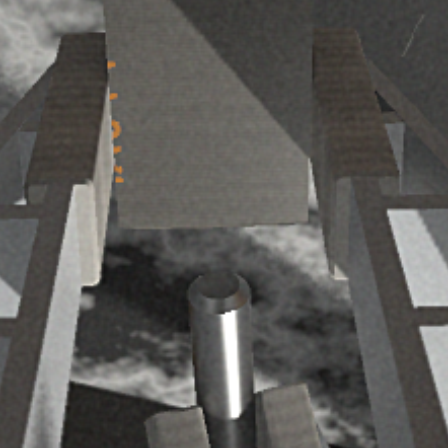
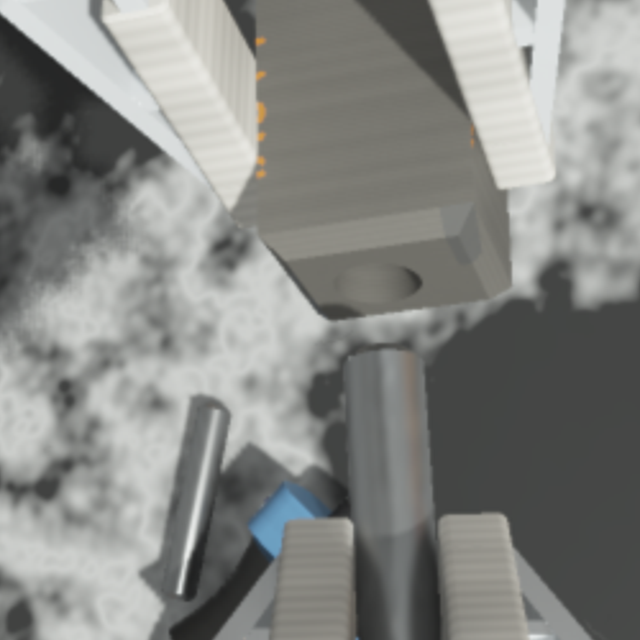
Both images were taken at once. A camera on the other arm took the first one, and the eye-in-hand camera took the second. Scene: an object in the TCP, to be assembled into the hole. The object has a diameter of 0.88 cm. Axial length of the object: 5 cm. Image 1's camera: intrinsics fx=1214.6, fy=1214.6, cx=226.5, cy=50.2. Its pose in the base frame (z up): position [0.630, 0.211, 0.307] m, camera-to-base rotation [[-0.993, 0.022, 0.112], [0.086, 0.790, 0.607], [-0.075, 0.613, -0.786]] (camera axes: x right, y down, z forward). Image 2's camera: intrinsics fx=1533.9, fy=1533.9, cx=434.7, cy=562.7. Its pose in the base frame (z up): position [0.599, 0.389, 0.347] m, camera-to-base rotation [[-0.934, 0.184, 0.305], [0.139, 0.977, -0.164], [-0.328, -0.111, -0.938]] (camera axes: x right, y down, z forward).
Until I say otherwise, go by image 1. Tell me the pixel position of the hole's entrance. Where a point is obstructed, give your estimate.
[201, 188]
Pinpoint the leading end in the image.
[218, 284]
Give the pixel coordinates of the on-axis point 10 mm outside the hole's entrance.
[202, 245]
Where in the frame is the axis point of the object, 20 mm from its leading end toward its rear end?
[224, 387]
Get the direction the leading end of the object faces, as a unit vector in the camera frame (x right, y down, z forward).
[-0.04, -0.86, -0.52]
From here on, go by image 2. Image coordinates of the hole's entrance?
[377, 283]
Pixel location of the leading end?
[382, 353]
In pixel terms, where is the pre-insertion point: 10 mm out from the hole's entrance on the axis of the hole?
[379, 364]
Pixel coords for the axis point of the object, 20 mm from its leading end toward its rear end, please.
[393, 529]
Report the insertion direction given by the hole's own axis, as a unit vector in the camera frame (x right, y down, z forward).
[-0.03, -0.96, 0.27]
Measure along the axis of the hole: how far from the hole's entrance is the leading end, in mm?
11.7 mm
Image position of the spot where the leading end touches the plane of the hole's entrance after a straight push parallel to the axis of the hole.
[379, 256]
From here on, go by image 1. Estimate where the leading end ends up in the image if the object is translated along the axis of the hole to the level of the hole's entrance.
[217, 217]
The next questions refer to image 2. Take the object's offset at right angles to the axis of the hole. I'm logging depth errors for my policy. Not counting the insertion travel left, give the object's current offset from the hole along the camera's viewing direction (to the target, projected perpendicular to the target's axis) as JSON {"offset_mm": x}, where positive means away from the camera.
{"offset_mm": -6.9}
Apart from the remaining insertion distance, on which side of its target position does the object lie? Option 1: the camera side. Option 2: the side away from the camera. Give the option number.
1
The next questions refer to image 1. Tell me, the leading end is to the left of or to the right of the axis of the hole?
right
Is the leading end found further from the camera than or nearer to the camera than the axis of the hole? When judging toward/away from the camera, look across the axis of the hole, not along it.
nearer
